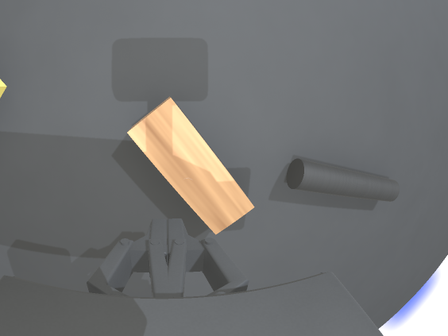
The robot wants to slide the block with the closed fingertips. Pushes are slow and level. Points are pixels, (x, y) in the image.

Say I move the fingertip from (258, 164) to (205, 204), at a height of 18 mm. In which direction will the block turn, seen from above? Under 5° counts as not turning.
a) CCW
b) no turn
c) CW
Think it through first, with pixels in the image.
In the image, it goes mostly left.
The center of mass is at (194, 167).
The push's line passes below the center of mass.
Pushing left, below the center of mass, turns it clockwise.
Answer: c
